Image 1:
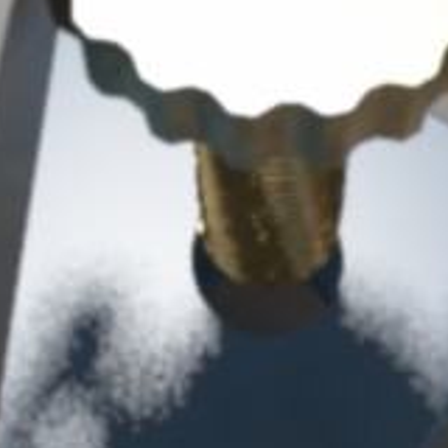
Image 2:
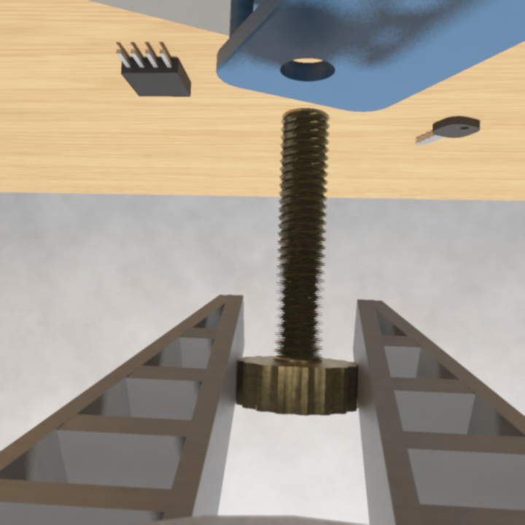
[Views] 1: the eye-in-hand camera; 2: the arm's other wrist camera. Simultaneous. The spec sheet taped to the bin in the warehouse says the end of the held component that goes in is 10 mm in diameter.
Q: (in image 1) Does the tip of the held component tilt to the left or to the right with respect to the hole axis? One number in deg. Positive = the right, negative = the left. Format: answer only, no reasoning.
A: 0

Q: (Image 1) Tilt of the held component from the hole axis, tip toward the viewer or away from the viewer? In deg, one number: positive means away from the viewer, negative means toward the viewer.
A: 0
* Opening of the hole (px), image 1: (266, 258)
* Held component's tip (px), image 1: (269, 219)
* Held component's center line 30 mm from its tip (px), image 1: (274, 69)
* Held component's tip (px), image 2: (305, 115)
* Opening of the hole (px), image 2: (307, 70)
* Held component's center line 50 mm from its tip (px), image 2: (297, 365)
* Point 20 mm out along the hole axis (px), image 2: (304, 167)
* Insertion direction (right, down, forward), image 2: [0.04, -1.00, 0.08]
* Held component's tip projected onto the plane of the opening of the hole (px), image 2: (307, 70)
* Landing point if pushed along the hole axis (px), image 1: (267, 256)
